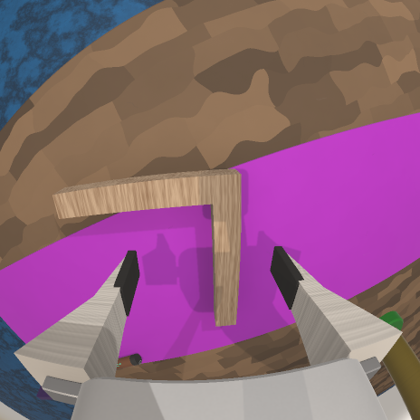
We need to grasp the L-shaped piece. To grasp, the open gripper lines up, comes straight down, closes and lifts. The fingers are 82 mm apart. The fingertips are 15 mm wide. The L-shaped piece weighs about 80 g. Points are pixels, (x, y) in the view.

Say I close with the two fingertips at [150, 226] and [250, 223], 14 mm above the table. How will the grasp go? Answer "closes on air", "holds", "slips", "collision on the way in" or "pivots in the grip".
holds
